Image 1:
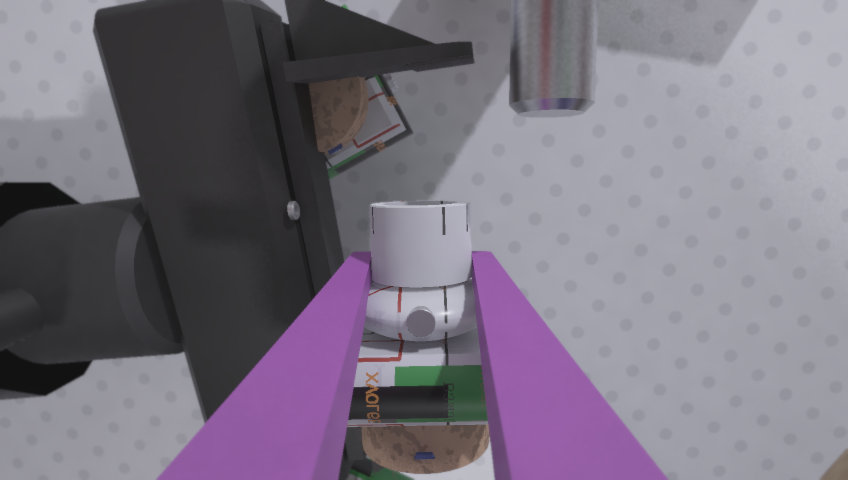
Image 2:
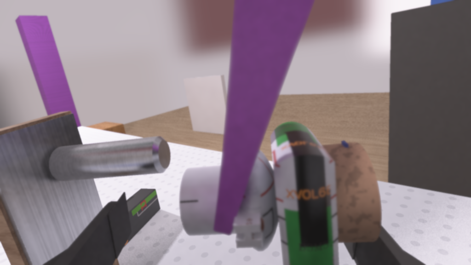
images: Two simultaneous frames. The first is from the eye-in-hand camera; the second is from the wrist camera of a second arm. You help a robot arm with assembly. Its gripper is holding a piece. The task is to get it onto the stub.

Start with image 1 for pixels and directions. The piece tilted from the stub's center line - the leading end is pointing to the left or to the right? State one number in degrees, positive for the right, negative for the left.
-1

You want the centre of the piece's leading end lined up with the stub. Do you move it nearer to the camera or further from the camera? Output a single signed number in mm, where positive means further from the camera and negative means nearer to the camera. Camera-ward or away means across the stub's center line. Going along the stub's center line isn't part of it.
-7.8

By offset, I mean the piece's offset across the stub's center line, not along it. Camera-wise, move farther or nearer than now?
Nearer

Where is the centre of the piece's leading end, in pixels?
[420, 203]

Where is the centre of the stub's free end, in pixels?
[550, 113]

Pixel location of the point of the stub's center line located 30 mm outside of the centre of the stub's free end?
[547, 251]

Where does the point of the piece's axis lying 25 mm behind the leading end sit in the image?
[422, 303]

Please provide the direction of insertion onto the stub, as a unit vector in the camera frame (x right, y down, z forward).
[0.00, -0.99, -0.13]

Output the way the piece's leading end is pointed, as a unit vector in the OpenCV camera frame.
[-0.02, -0.99, -0.14]

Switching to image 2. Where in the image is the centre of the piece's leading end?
[190, 200]

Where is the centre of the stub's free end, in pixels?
[164, 154]

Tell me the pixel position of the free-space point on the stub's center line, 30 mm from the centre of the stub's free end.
[225, 148]

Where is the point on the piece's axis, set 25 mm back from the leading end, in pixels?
[257, 196]

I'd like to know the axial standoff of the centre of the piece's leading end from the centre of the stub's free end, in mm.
19.7

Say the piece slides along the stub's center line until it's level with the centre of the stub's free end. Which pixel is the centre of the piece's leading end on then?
[141, 203]

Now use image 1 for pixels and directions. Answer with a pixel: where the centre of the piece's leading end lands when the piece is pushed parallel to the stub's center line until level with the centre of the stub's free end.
[419, 119]

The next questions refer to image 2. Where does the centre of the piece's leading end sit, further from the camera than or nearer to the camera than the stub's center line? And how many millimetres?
22.8 mm nearer
